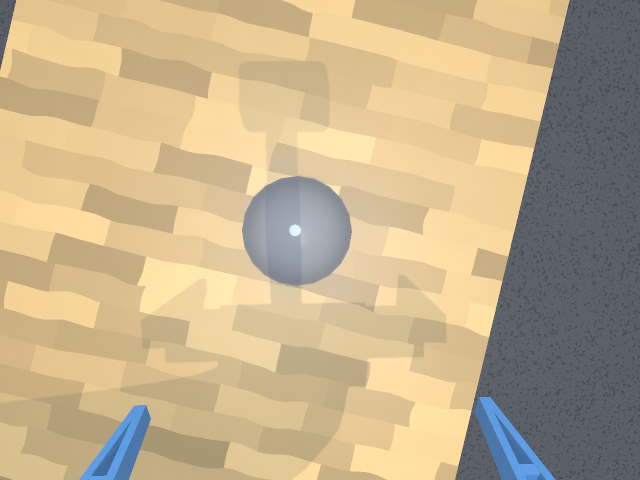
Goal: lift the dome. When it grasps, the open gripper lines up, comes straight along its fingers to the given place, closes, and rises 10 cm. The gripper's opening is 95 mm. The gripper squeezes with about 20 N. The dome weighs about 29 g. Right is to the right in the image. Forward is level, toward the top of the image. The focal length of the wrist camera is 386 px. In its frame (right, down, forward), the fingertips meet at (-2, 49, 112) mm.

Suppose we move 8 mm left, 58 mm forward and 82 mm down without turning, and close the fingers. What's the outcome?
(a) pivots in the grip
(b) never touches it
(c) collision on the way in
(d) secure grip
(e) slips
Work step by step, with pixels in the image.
Open fingertips: (201, 220) and (391, 217)
Their height above the table: 9 mm
Way in: clear.
The fingers overlap it by 22 mm from their tips.
Width at the pads: 53 mm
Once gripped, the pads press on it about 15° from head-on.
Weight: about 29 g
Center of mass: (296, 230)
The pads can hold that.
Answer: d

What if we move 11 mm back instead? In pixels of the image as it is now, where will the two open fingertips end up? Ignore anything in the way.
(148, 449) and (476, 441)

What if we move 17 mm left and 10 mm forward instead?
(87, 379) and (418, 371)

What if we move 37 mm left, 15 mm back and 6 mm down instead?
(32, 454) and (347, 445)

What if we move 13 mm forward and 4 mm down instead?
(154, 363) and (471, 356)

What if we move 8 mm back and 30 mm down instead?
(182, 395) and (442, 389)

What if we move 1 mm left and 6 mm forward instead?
(144, 390) and (472, 382)

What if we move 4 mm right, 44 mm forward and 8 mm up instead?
(148, 261) and (503, 255)
